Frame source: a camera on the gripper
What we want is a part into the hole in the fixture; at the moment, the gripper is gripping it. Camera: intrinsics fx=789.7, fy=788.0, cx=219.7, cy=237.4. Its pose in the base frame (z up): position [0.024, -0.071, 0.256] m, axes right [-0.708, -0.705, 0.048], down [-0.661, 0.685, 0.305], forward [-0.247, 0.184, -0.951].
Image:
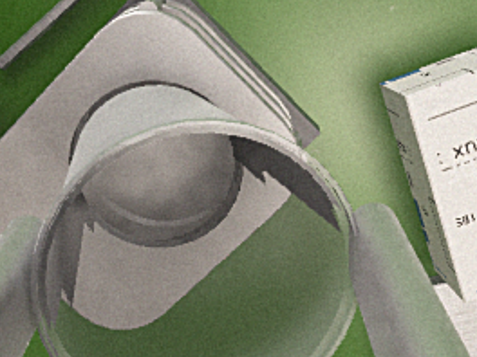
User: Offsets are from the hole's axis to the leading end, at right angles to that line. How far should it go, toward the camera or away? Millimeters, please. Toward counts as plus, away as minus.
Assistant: -2.4 mm
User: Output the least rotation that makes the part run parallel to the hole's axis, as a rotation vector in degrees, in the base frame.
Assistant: [-9, 8, -1]
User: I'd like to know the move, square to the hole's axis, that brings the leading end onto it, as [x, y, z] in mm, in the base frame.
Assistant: [-0.9, 2.2, -0.2]
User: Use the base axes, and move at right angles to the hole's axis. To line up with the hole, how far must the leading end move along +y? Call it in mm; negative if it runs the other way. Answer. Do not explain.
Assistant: 2.2
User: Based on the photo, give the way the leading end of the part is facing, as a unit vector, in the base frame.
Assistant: [0.14, 0.05, -0.99]
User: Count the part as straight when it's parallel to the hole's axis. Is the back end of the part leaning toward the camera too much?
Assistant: Yes
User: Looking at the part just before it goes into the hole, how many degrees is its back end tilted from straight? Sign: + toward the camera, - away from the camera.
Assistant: +4°
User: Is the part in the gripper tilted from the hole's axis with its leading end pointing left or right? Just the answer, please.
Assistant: left
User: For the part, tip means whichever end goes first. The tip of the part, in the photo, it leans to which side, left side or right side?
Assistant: left
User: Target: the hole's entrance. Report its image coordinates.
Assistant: [155, 167]
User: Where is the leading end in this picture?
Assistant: [156, 166]
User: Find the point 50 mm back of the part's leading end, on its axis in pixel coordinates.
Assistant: [181, 231]
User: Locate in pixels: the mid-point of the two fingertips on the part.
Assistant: [200, 252]
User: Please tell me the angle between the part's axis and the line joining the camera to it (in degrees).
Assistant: 17°
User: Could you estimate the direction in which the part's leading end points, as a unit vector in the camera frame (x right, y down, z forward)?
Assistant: [-0.18, -0.36, 0.92]
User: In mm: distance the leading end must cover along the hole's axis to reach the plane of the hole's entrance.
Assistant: 6.3 mm
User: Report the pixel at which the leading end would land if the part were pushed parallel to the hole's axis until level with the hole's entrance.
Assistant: [158, 160]
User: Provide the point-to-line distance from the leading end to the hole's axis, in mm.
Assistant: 2.4 mm
